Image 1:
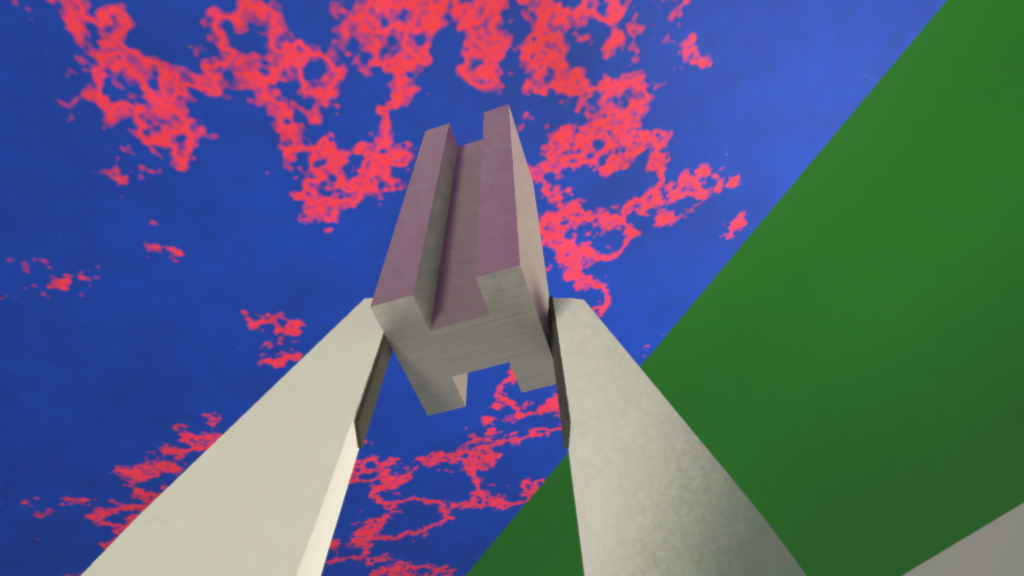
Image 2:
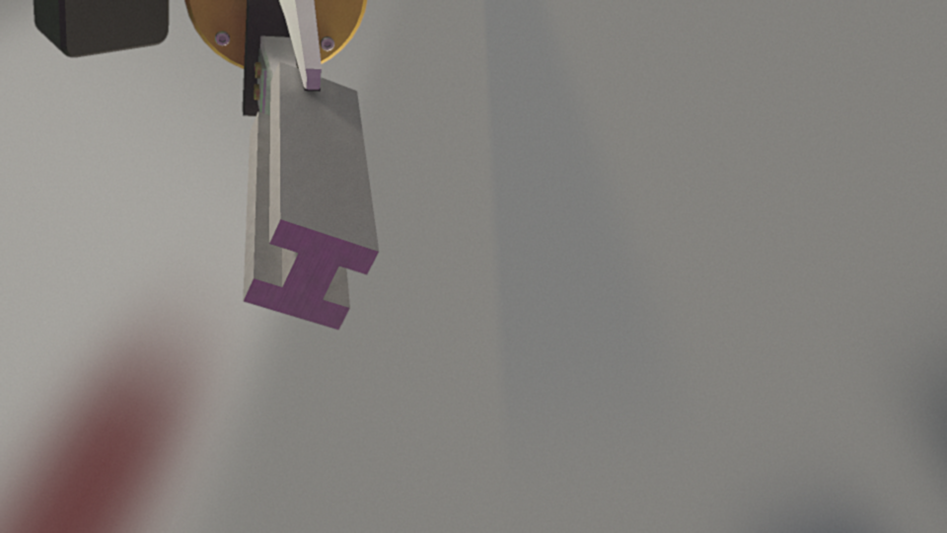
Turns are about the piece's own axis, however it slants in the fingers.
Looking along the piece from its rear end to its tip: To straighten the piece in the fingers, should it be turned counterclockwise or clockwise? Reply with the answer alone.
clockwise
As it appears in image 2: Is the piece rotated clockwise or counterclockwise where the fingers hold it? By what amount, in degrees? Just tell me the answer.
clockwise, 18°
